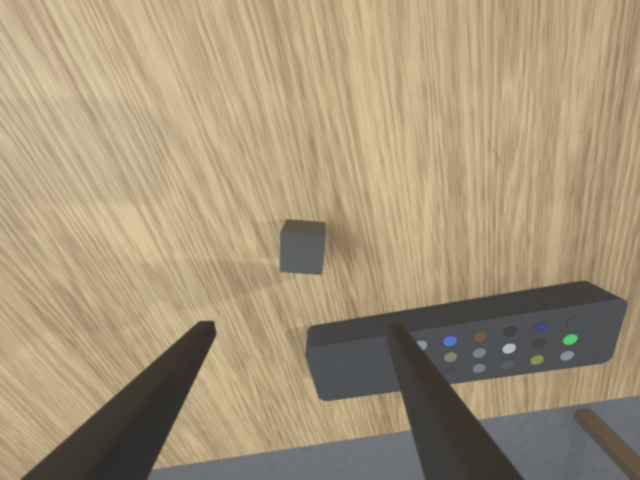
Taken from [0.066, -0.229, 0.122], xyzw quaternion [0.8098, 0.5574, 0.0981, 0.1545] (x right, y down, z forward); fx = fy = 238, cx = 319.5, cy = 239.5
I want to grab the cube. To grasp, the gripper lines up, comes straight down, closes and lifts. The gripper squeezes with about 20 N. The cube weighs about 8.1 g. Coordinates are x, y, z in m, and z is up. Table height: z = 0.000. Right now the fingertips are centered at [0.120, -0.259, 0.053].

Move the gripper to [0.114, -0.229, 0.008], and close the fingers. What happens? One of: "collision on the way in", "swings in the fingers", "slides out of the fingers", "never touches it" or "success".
collision on the way in

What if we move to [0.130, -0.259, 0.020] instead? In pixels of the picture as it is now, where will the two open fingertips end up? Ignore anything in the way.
[252, 296] and [374, 297]
